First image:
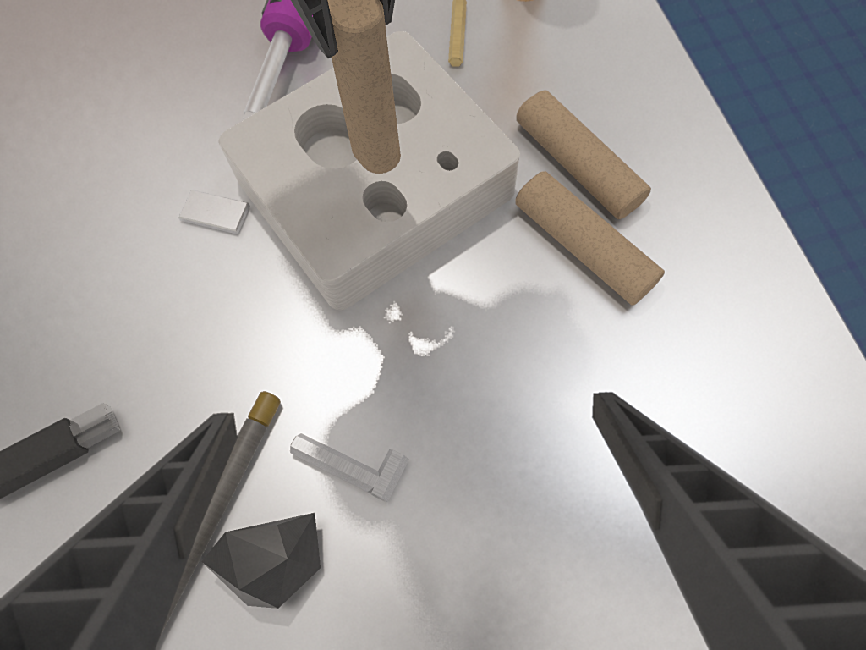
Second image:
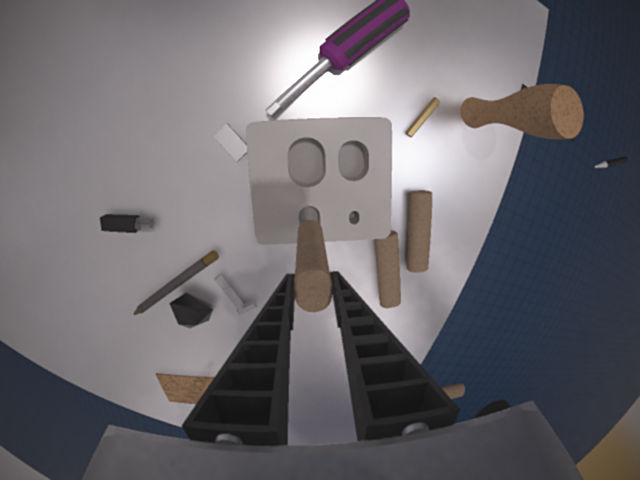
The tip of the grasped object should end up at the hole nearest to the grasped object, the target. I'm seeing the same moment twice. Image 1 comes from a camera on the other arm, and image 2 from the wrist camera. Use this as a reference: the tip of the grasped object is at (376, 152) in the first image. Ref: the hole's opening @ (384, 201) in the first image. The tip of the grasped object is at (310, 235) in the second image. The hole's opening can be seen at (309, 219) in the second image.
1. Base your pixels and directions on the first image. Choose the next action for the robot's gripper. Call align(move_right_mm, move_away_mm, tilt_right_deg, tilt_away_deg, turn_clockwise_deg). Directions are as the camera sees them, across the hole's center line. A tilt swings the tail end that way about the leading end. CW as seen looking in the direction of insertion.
align(0.0, 0.0, 0, 0, 0)
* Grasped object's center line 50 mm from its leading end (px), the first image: (359, 56)
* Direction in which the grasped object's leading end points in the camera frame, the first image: [0.03, 0.38, 0.93]
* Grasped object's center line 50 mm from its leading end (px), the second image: (312, 270)
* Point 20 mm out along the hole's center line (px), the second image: (309, 228)
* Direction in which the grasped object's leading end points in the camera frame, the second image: [-0.05, -0.35, 0.94]
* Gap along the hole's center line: 34 mm
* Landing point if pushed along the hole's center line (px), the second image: (309, 219)
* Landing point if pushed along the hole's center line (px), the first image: (384, 201)
